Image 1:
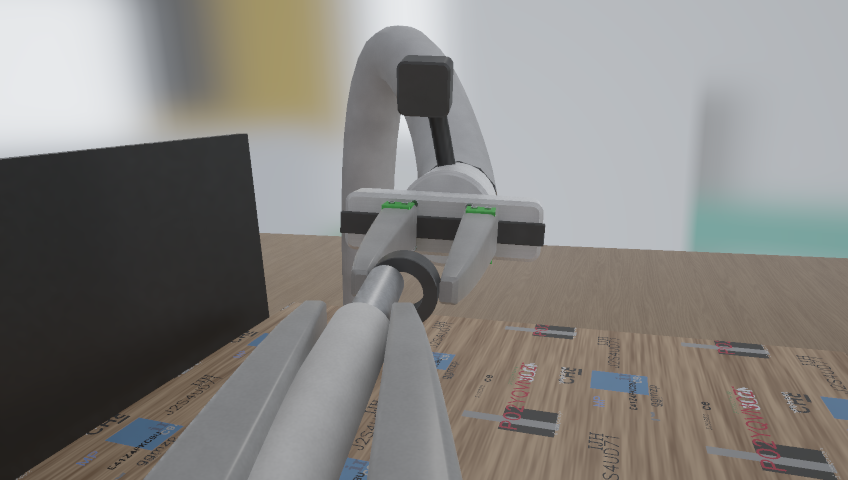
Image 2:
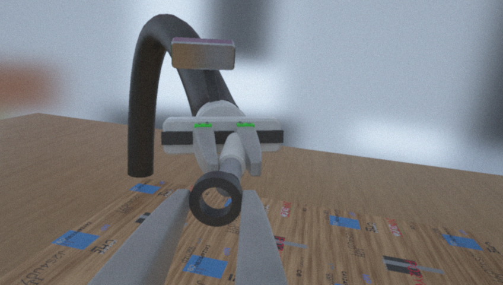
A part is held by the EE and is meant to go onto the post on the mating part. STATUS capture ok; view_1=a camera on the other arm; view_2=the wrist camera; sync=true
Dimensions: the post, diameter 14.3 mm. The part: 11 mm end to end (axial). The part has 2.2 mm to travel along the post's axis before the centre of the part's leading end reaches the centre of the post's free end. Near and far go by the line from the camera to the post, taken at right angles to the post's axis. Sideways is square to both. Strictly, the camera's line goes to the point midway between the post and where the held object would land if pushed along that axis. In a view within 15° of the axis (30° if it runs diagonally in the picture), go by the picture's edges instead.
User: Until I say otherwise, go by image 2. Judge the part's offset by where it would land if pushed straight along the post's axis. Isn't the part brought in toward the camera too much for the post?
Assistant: No
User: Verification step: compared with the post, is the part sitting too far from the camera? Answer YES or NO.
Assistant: YES
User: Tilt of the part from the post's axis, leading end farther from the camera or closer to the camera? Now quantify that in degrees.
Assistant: closer, 4°
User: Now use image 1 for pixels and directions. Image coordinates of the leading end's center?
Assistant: (400, 293)
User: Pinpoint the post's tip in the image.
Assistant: (385, 282)
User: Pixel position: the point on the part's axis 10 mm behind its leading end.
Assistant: (405, 284)
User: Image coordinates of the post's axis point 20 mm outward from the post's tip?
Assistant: (395, 263)
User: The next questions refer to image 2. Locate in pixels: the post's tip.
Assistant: (227, 184)
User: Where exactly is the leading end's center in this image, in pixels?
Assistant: (217, 194)
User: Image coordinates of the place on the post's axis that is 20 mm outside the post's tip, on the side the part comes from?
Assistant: (225, 197)
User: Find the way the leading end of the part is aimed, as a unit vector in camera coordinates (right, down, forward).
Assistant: [0.01, -0.26, 0.97]
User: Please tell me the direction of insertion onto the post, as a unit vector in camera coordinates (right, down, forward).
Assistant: [-0.01, -0.18, 0.98]
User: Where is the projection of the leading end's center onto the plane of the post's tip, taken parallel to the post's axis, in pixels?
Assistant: (218, 193)
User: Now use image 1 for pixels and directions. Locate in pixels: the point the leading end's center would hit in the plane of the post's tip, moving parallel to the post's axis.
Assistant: (399, 295)
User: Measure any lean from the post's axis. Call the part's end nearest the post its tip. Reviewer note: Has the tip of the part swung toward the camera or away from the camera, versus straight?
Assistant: The tip has swung 4° toward the camera.
